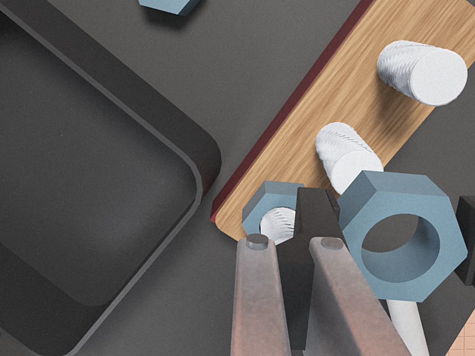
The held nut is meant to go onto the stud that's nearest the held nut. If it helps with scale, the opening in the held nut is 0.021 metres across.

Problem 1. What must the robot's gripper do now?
Shift the held nut 1 mm left and 3 mm up in the image. Then push it straight on.
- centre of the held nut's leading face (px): (383, 221)
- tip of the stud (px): (357, 175)
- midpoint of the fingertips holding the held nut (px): (389, 225)
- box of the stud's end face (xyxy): [333, 152, 382, 198]
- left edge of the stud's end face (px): (333, 175)
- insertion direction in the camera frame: [0.03, -0.34, 0.94]
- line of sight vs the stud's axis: 23°
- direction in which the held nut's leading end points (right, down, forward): [0.02, -0.34, 0.94]
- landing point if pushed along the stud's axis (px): (358, 182)
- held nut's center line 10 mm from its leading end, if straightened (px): (392, 237)
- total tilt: 0°
